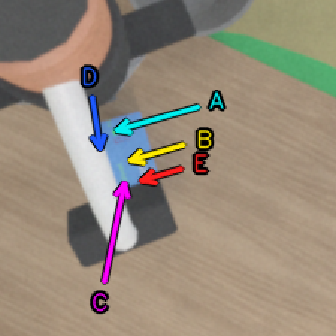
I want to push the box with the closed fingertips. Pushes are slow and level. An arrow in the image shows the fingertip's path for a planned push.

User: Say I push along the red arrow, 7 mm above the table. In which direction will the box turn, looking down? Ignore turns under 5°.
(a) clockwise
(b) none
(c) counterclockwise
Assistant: a
